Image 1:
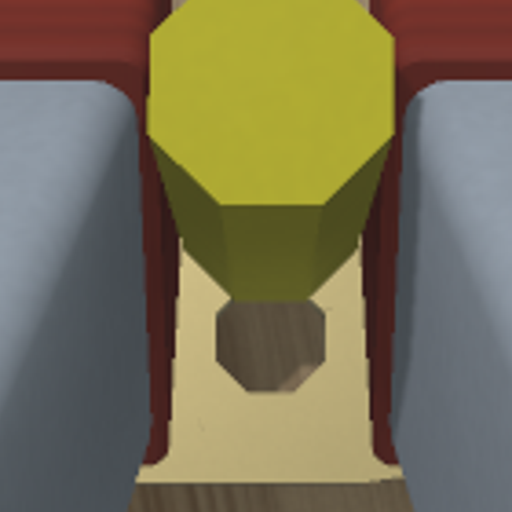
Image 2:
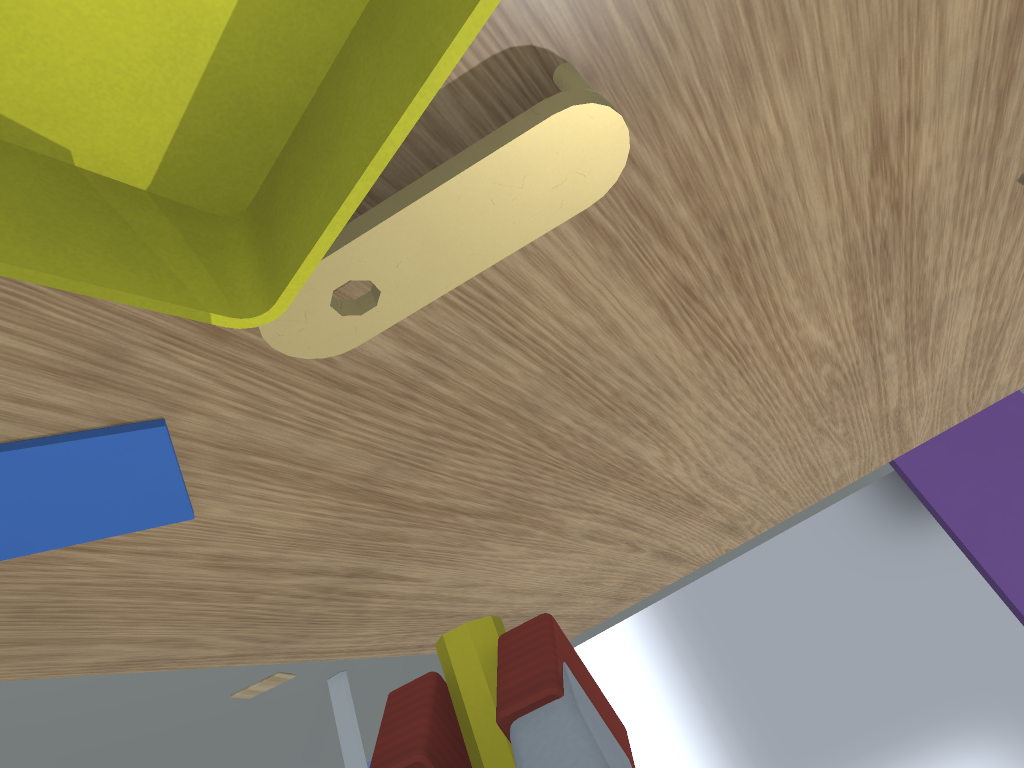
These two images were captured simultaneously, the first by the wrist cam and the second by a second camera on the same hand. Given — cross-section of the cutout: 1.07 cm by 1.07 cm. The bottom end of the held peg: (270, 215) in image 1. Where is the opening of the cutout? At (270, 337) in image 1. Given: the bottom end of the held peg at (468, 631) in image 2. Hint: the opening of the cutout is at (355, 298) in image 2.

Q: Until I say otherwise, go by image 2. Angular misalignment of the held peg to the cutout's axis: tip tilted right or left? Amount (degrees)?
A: 0 degrees

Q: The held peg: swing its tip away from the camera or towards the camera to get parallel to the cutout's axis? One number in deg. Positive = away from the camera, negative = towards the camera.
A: 0

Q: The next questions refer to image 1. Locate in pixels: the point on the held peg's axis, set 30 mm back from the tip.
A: (270, 112)

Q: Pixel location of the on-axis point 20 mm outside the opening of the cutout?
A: (270, 315)

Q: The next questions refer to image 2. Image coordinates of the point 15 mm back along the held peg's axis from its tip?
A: (502, 732)

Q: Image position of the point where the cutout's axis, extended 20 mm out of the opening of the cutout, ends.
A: (378, 366)

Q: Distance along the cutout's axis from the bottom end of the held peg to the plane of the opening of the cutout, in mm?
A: 75.9 mm

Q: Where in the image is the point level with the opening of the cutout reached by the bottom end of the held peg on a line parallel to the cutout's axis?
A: (355, 298)

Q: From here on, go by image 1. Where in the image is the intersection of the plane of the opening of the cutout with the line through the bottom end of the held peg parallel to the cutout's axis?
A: (270, 338)

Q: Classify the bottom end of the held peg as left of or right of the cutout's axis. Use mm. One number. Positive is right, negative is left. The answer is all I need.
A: 0.0
